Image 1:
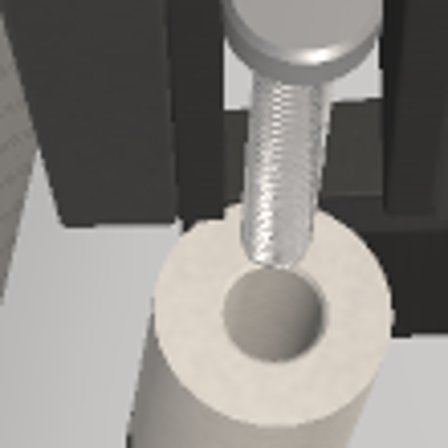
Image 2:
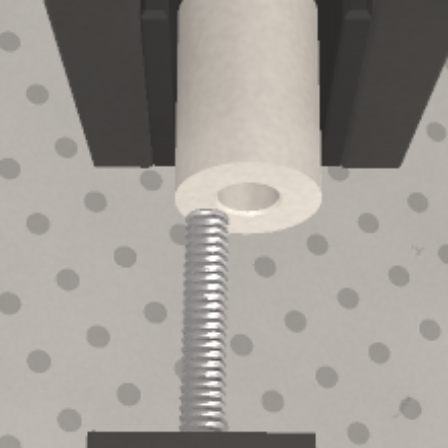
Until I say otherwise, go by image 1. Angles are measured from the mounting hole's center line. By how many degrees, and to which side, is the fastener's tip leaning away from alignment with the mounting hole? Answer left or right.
4 degrees, right
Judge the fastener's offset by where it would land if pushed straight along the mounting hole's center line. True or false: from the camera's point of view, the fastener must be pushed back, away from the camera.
False
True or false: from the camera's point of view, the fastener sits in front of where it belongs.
False
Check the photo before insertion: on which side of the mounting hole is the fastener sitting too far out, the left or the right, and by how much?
The left, 1.0 mm
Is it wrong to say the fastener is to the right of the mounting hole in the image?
Yes
